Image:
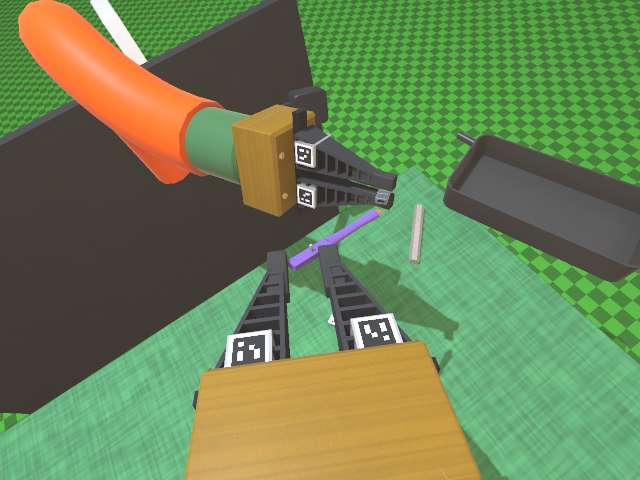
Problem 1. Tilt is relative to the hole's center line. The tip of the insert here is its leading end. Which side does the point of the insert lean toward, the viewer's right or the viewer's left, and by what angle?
The viewer's right, 27°

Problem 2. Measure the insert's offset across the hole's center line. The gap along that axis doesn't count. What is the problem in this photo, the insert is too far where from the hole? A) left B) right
B

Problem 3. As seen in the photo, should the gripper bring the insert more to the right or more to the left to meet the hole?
It should bring it more to the left.

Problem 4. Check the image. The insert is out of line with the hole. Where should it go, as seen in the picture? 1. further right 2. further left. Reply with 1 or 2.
2

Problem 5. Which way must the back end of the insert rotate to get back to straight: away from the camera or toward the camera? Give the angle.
Toward the camera, 6°

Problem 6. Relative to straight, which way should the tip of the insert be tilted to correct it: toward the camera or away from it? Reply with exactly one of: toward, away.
away

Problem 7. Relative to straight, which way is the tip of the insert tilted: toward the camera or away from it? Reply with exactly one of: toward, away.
toward
